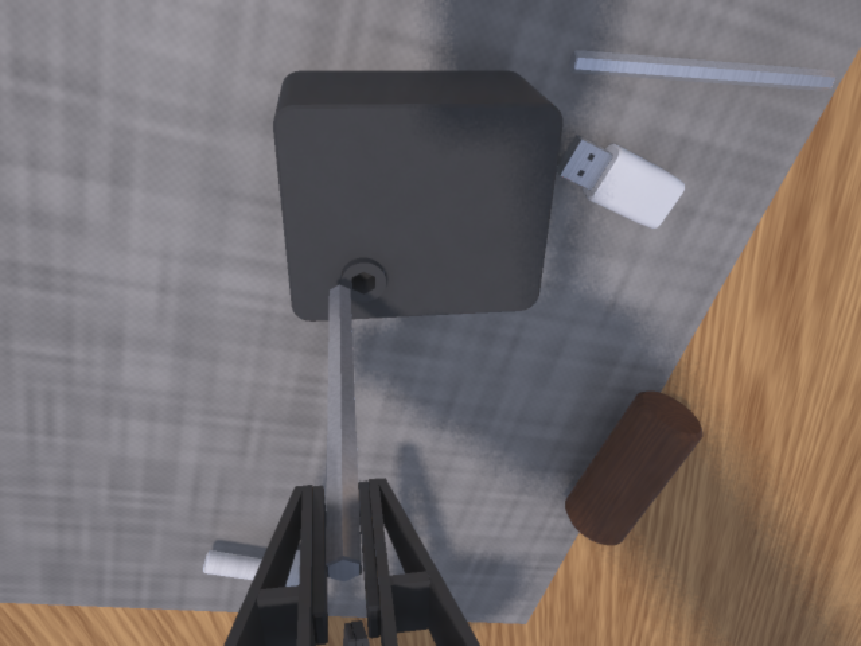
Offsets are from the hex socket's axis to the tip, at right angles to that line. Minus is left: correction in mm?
6.1 mm
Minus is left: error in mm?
-6.1 mm
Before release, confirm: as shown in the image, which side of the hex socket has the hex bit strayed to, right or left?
Left
